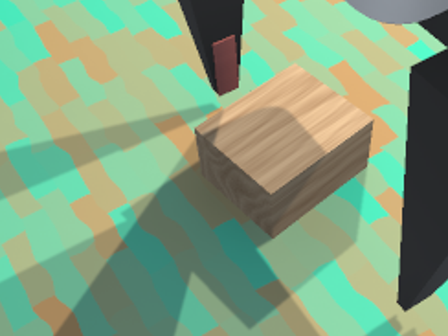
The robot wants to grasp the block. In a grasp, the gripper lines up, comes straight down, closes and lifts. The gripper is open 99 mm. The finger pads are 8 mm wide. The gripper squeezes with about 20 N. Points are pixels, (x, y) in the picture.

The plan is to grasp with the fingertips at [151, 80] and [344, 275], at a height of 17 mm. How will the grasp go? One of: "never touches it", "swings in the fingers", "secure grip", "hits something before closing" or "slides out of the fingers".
secure grip
